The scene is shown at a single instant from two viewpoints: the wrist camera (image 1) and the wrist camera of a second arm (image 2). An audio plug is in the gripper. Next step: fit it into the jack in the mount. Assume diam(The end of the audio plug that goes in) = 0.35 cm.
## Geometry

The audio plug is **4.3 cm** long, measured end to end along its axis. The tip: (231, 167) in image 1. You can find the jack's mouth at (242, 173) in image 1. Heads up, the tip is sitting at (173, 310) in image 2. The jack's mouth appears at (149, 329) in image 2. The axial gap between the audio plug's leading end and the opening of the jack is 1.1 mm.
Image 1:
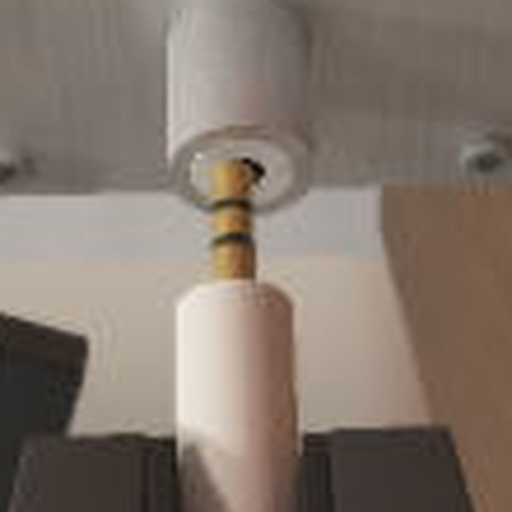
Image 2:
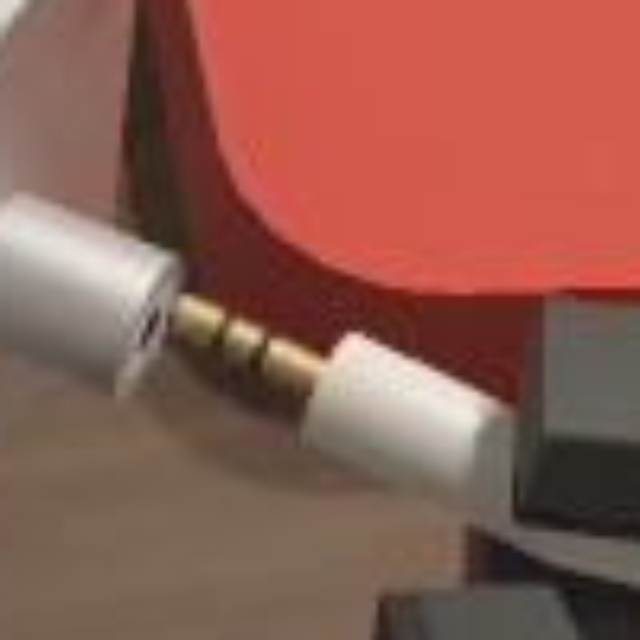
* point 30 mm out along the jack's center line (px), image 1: (249, 478)
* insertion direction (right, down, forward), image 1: [-0.02, -0.88, 0.48]
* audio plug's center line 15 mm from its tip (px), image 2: (338, 390)
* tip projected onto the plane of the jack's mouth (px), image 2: (161, 305)
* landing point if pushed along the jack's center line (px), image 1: (231, 157)

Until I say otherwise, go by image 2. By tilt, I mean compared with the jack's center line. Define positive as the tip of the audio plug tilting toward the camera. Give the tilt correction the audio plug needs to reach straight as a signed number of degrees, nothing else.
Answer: 1.6

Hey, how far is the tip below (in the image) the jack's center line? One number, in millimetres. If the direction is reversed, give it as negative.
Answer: -2

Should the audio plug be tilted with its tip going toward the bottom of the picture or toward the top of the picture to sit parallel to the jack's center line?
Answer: down

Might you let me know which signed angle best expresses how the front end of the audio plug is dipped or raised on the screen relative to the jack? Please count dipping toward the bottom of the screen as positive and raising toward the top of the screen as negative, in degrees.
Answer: -2.4°

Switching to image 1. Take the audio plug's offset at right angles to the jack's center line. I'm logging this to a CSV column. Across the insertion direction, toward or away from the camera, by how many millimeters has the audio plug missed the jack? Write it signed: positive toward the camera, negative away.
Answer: 2

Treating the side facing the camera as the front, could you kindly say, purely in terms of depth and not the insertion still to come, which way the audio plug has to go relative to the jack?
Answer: Toward the back
